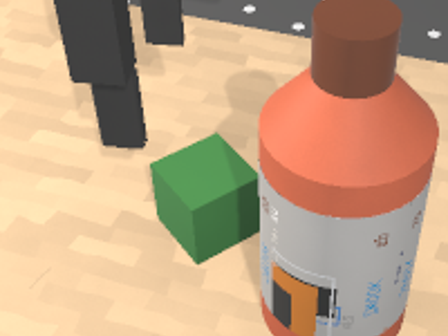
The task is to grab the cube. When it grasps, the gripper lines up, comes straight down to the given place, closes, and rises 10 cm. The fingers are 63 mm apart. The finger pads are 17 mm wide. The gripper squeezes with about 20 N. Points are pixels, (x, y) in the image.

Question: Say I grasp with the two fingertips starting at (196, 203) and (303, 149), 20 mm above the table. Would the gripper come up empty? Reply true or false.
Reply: true
